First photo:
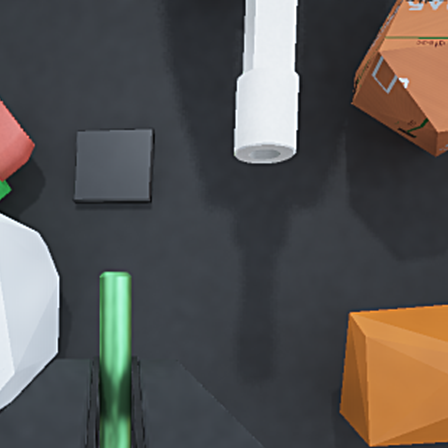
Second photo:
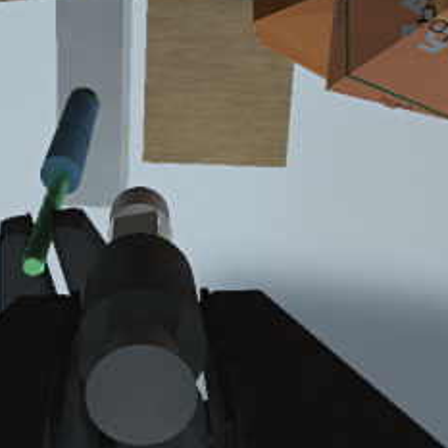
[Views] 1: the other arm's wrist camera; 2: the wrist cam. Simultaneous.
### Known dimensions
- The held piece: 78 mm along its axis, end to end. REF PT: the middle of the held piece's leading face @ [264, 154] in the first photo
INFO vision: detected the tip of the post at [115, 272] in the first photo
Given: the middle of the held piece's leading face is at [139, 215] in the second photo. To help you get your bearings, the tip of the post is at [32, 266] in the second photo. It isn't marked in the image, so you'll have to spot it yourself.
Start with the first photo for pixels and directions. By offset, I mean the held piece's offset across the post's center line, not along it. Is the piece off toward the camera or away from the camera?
away from the camera
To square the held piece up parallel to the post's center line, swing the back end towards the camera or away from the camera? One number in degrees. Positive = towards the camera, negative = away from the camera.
8
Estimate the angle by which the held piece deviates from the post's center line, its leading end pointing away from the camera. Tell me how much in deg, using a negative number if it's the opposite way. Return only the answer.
-8
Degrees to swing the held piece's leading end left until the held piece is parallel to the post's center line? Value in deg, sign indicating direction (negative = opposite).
-1
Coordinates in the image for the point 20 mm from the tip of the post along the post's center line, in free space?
[115, 153]
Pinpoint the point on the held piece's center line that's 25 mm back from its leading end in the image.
[269, 30]
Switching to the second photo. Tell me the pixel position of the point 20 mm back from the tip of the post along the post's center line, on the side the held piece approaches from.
[20, 306]
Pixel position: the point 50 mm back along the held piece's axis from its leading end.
[140, 304]
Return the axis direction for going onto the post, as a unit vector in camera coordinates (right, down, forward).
[0.01, -0.45, 0.89]
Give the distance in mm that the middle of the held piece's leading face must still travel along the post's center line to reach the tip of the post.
23.5 mm
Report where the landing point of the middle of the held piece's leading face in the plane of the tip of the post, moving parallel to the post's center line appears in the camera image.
[141, 176]
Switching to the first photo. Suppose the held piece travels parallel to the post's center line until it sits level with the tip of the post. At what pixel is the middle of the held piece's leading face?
[261, 272]
